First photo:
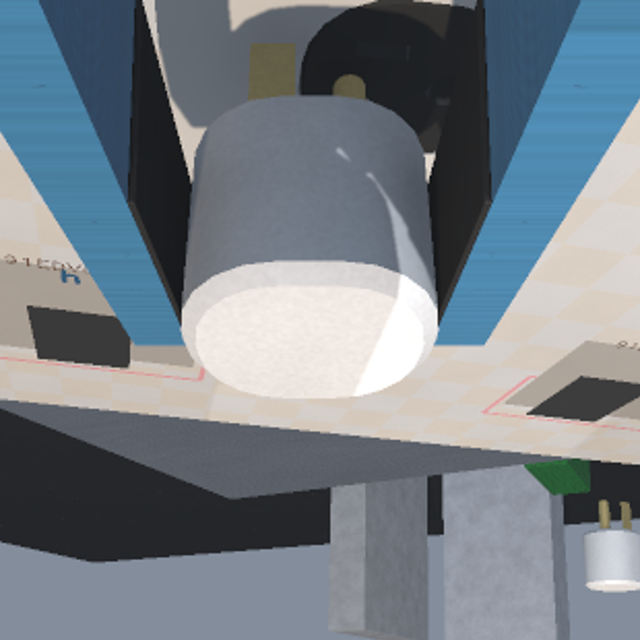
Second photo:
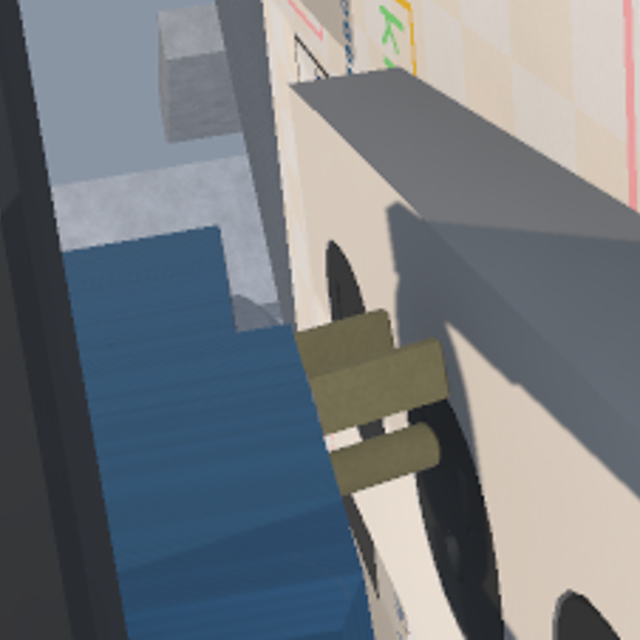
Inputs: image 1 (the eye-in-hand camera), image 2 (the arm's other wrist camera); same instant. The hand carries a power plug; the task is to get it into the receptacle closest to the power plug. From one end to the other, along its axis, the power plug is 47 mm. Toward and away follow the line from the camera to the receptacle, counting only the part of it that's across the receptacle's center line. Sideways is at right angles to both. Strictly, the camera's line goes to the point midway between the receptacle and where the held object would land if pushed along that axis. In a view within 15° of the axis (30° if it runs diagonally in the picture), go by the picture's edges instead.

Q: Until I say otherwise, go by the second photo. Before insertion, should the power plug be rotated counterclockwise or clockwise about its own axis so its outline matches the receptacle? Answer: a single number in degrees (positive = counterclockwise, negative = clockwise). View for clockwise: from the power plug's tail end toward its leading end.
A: -6
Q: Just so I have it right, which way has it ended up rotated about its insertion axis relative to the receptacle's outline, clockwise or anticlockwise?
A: Anticlockwise
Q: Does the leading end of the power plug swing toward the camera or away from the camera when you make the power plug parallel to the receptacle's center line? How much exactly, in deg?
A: toward, 9°
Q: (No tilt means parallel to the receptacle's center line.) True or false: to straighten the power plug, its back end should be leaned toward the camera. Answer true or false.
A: false
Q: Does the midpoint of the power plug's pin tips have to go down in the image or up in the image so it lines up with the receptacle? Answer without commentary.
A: down
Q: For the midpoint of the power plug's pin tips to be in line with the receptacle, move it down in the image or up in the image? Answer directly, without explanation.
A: down
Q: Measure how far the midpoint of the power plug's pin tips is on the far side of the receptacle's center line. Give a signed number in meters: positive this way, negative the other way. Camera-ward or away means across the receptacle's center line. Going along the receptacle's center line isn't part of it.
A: -0.0075
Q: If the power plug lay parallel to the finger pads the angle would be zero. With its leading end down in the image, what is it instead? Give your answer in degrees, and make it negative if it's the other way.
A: 0
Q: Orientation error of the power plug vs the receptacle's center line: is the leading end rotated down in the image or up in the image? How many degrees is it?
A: up, 6°
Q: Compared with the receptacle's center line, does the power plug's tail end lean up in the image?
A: no
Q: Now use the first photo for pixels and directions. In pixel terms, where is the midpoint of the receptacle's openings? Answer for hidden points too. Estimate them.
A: [408, 87]
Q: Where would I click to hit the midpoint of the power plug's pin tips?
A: [309, 86]
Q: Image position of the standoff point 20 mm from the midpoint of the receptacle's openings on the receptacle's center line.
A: [409, 204]
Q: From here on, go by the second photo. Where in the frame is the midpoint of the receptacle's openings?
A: [449, 511]
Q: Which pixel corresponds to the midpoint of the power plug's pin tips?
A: [423, 392]
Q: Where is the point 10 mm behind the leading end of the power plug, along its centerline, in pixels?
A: [346, 416]
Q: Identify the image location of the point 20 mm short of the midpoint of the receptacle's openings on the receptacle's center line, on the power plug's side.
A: [284, 544]
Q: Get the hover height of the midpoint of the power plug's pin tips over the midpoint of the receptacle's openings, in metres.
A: 0.0014 m
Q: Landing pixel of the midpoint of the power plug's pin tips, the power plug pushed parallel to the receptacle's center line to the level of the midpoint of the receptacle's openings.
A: [435, 390]
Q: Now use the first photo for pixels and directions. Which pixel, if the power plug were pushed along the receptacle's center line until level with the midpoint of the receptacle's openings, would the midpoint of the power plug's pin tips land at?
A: [309, 79]
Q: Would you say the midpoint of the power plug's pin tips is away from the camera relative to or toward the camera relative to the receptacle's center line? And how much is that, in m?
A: toward, 0.0019 m
